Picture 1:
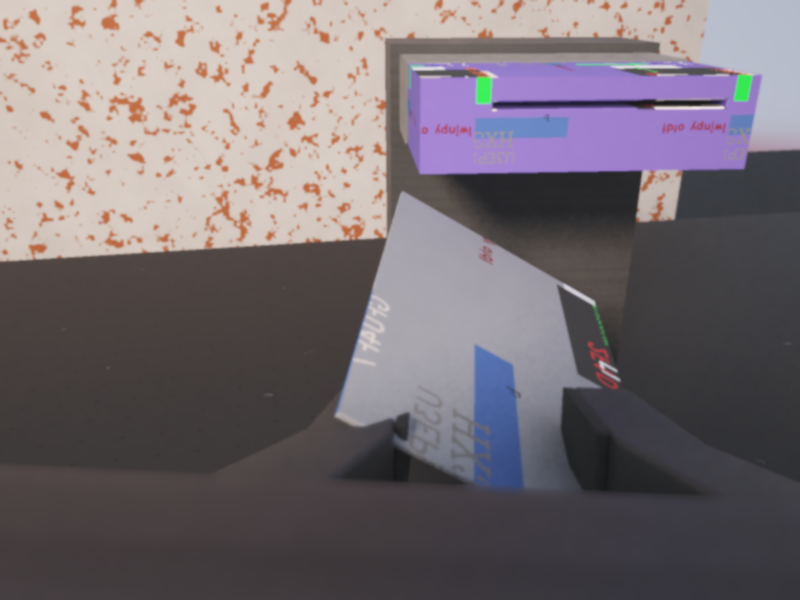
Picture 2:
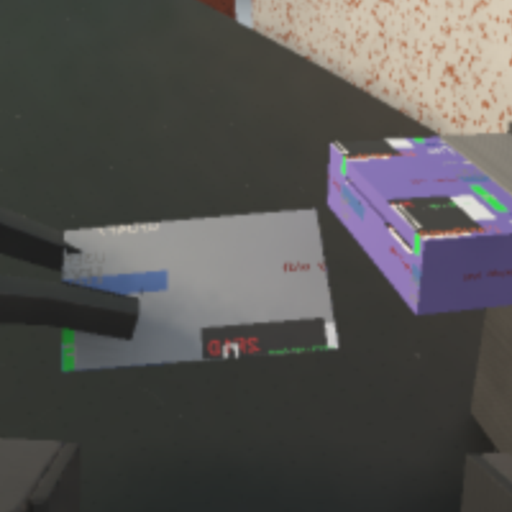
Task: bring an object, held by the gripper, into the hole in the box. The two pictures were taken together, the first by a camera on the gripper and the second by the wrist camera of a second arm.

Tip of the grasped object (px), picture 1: [499, 248]
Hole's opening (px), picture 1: [611, 104]
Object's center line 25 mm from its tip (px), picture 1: [503, 295]
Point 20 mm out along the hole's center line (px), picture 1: [644, 118]
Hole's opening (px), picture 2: [376, 211]
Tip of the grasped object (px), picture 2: [326, 275]
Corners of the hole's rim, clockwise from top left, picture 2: [346, 176], [410, 246], [410, 252], [346, 181]
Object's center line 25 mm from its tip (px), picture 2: [250, 282]
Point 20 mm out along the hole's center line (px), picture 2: [310, 216]
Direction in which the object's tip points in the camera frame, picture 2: [0.99, -0.08, -0.06]
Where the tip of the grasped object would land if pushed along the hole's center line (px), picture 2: [343, 274]
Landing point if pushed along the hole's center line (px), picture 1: [495, 241]

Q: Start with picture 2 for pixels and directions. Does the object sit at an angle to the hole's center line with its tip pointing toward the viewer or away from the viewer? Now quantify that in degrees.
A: 10° toward

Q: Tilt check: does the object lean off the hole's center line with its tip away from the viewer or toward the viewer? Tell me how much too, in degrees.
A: 10° toward

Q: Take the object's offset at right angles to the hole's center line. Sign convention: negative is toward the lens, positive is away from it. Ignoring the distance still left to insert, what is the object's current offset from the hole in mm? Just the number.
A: 37

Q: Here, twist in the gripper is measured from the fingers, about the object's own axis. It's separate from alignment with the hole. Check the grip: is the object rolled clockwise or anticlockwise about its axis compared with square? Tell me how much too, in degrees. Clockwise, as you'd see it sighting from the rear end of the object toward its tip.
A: 29° clockwise

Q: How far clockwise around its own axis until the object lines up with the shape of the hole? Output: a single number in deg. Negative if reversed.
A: -30

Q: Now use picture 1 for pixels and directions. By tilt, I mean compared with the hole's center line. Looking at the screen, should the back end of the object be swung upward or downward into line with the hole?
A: upward

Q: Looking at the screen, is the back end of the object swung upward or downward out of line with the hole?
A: downward

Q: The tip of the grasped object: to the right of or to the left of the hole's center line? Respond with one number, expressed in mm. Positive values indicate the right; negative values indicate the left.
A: -25
